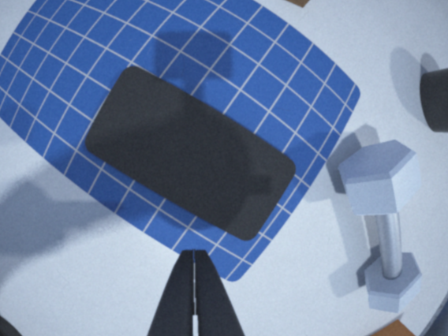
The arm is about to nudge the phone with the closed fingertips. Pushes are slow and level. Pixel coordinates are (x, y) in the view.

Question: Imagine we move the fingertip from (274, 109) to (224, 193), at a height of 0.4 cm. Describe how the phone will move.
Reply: It slides, and turns clockwise by about 30° (seen from above).

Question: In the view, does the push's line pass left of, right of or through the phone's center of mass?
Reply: Right of it

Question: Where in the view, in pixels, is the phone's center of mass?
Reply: (190, 154)
